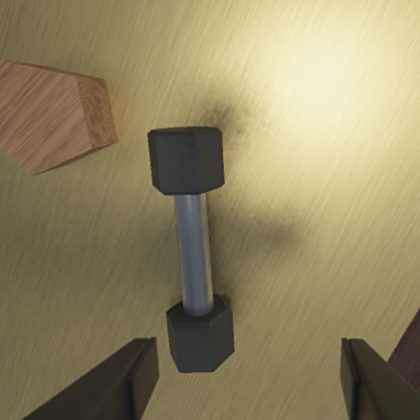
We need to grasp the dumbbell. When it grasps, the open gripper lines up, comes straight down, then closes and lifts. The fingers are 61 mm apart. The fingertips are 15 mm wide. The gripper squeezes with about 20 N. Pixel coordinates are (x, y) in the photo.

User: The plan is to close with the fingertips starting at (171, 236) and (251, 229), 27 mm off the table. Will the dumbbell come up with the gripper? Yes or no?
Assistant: No
